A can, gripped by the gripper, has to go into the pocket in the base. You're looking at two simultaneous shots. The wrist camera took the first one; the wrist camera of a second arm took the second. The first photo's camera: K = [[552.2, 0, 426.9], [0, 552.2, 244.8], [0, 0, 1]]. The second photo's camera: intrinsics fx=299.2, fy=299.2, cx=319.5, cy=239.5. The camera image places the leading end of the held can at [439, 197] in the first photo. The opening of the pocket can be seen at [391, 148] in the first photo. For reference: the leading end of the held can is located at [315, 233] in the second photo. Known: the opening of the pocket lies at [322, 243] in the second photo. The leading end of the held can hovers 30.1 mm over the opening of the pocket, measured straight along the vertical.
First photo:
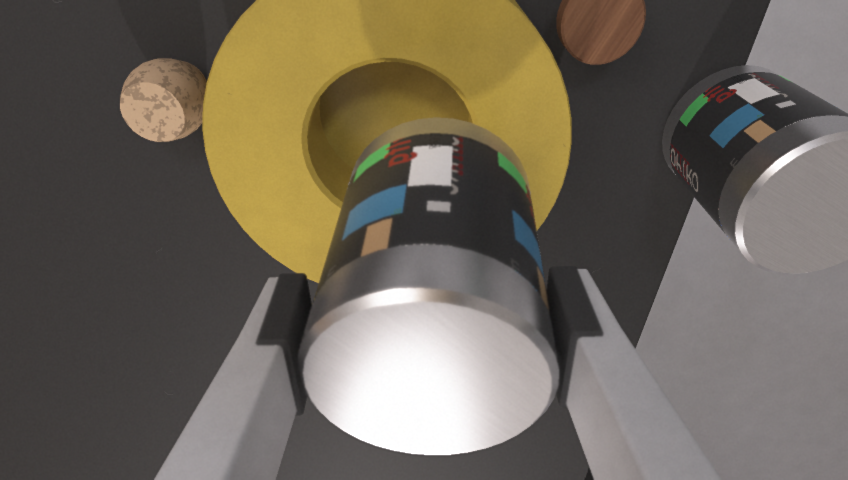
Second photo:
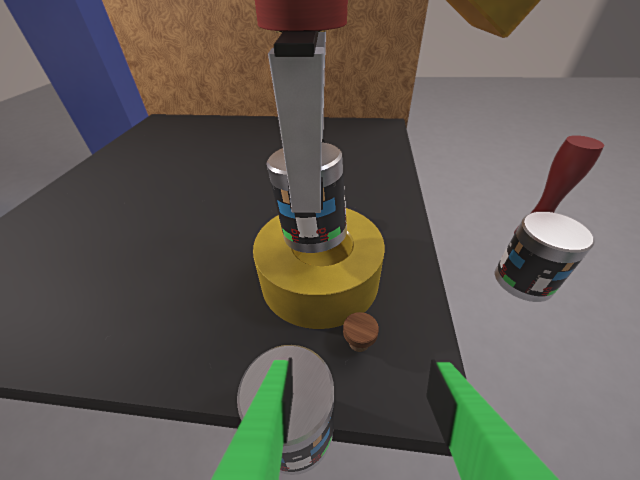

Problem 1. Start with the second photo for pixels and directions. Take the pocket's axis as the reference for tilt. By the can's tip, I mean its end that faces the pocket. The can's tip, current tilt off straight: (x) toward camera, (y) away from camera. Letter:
x
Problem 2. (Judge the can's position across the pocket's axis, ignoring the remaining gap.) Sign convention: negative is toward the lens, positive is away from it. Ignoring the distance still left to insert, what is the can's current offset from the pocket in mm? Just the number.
-17.8
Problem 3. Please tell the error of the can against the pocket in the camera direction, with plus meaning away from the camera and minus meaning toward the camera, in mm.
-17.8 mm
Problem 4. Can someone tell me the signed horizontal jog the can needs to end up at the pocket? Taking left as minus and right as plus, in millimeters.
+7.0 mm
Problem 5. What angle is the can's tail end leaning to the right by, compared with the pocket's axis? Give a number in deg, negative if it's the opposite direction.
-5
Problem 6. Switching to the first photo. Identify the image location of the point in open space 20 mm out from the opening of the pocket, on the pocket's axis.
[389, 170]
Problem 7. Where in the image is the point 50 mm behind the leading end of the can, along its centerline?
[432, 292]
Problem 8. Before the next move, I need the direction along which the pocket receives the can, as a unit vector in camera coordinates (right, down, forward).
[-0.02, -0.56, 0.83]
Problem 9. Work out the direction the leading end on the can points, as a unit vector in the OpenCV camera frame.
[0.05, -0.63, 0.77]
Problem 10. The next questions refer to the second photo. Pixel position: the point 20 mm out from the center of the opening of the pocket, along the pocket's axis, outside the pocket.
[321, 229]
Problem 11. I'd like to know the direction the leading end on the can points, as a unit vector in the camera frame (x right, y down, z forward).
[0.11, 0.78, 0.61]
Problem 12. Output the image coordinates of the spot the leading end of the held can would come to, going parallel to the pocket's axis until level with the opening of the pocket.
[316, 254]
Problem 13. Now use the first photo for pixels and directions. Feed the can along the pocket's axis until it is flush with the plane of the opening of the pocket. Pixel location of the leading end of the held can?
[436, 161]
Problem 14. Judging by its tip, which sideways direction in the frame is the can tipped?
Right
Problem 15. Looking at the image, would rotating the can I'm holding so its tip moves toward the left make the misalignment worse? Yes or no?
No
